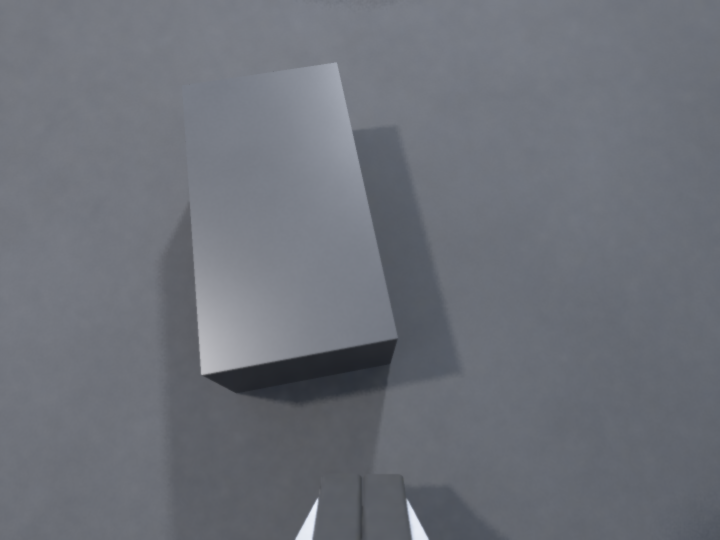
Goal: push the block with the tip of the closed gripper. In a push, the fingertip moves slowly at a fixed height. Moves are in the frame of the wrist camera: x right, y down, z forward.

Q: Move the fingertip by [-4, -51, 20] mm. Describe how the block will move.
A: It slides, and turns counterclockwise by about 5° (seen from above).

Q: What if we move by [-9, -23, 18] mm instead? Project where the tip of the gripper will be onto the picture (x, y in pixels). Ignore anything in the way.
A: [330, 380]

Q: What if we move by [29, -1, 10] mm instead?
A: [471, 470]

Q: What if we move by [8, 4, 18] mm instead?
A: [389, 476]
